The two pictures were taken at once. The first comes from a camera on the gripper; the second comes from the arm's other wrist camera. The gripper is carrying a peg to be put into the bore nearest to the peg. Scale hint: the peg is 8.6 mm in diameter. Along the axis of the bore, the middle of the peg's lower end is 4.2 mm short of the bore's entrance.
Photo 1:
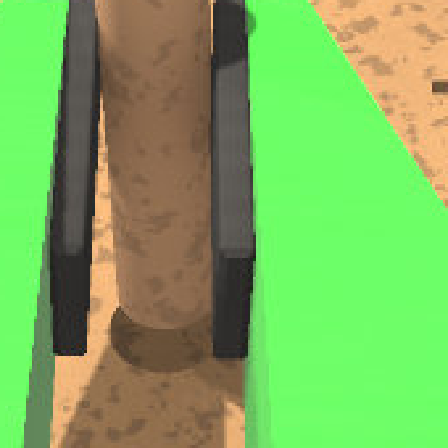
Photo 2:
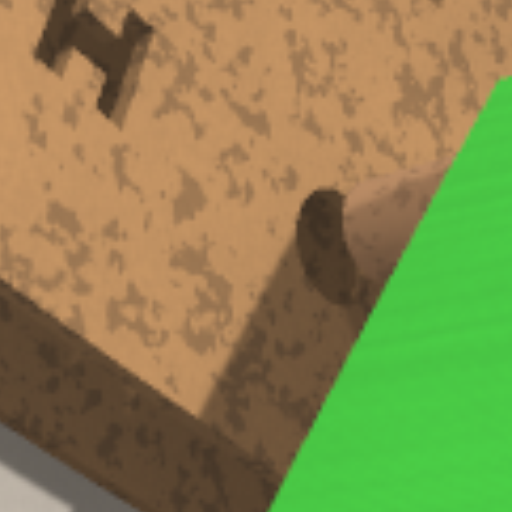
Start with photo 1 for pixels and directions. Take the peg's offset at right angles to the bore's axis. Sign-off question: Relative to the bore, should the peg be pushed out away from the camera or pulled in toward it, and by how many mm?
In toward the camera, 1 mm

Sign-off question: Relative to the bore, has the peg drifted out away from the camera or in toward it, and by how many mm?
Out away from the camera, 1 mm
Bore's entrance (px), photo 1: [164, 328]
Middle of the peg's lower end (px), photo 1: [166, 291]
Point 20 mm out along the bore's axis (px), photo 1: [157, 168]
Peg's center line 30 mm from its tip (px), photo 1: [153, 29]
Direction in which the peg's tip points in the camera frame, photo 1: [0.04, 0.73, 0.68]
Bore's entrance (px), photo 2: [336, 247]
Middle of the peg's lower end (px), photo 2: [376, 231]
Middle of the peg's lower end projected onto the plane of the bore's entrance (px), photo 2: [338, 241]
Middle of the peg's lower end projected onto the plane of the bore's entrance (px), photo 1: [167, 322]
